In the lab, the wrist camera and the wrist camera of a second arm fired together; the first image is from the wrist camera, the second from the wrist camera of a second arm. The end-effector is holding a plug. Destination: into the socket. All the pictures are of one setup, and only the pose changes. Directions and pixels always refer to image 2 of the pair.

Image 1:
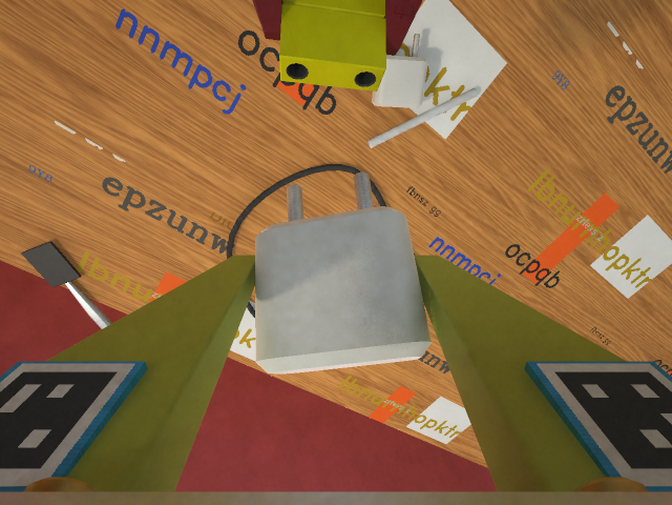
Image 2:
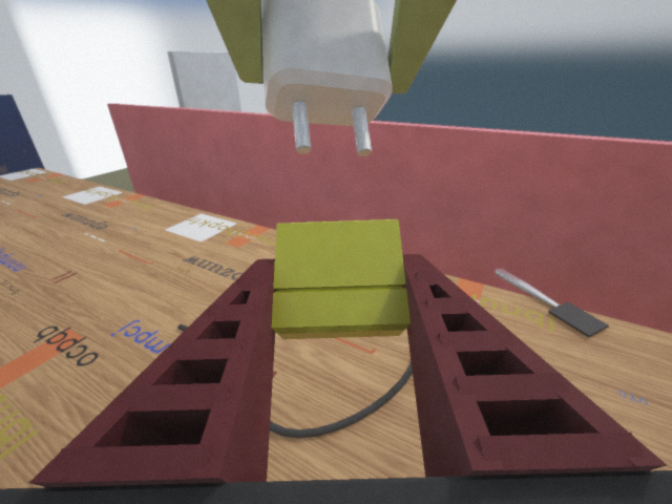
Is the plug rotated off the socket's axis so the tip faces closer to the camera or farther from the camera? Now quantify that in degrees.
12.1 degrees farther
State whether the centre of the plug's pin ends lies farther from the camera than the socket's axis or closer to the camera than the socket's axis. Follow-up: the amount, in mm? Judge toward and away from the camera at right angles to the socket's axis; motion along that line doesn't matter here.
5.8 mm farther
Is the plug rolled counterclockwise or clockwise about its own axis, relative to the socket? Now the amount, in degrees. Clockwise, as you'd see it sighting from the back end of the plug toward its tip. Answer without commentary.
17.3 degrees counterclockwise

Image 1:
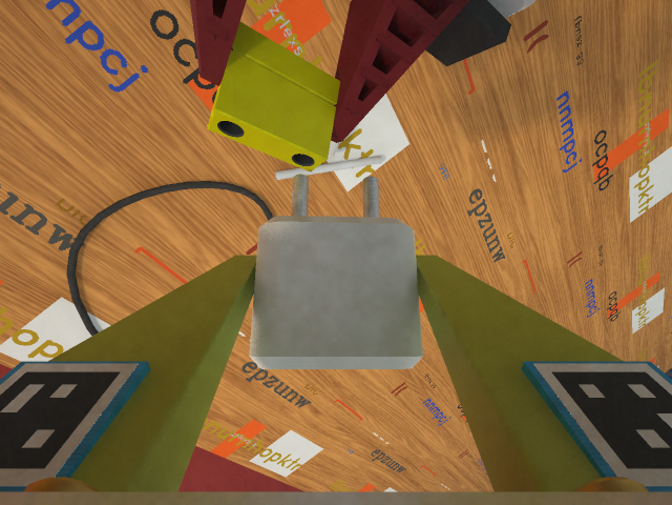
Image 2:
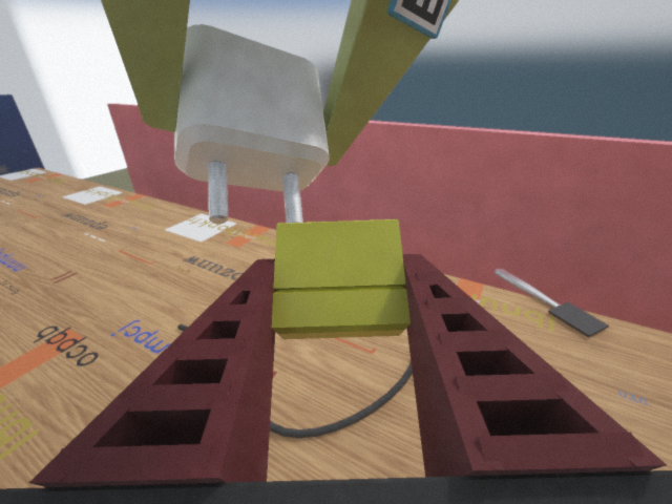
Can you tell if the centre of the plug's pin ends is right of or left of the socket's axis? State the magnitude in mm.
19.3 mm left
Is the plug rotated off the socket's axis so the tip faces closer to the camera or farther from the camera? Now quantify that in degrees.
5.6 degrees farther
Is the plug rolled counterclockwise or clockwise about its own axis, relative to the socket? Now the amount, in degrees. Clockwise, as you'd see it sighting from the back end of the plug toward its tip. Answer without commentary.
28.9 degrees counterclockwise

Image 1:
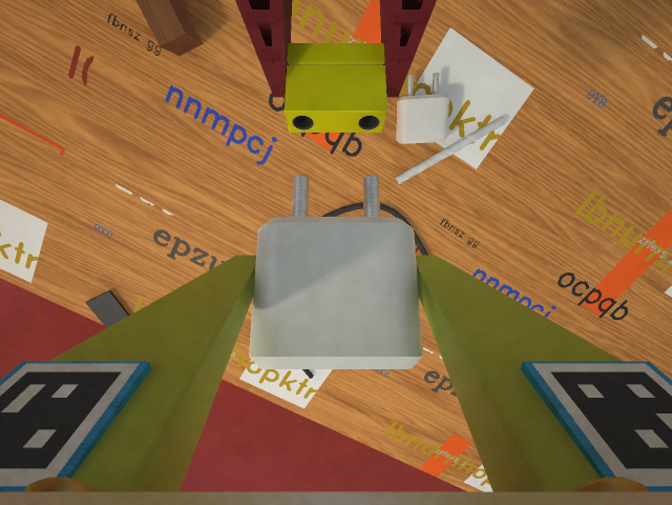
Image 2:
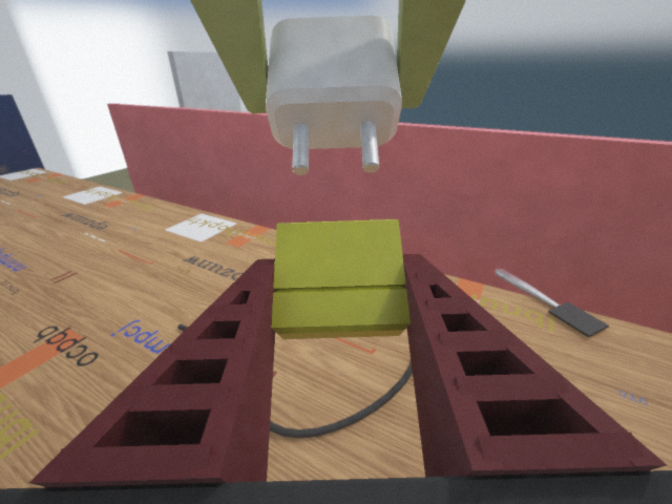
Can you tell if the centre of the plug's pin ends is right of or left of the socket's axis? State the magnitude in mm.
0.0 mm
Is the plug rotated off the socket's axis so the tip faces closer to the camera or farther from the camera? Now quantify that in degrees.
0.0 degrees
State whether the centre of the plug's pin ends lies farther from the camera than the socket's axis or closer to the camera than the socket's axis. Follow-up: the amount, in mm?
0.0 mm
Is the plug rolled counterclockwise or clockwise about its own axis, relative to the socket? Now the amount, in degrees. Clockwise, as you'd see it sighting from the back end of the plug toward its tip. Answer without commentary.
0.0 degrees

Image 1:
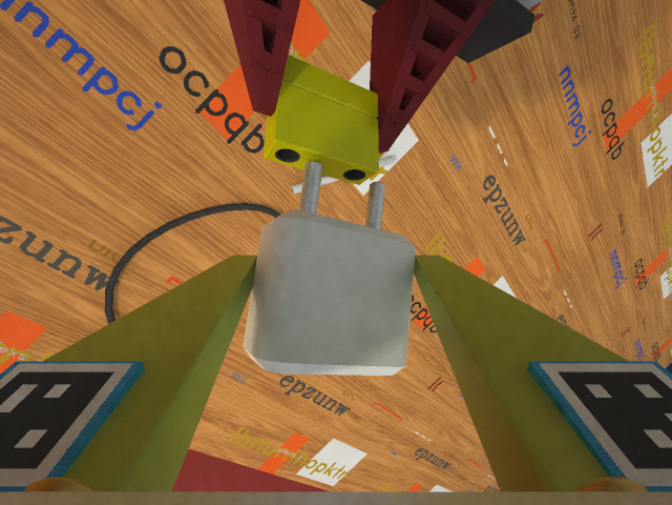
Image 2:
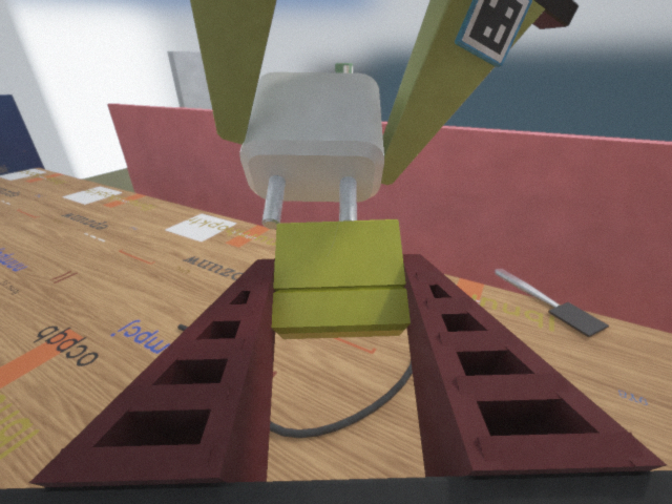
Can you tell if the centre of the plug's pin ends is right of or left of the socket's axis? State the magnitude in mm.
6.9 mm left
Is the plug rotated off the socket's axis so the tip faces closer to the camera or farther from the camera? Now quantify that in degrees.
7.6 degrees closer
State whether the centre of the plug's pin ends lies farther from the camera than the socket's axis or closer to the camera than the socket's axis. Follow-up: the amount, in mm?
0.5 mm closer
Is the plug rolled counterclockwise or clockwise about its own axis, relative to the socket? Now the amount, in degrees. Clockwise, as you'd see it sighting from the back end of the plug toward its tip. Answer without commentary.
1.3 degrees counterclockwise
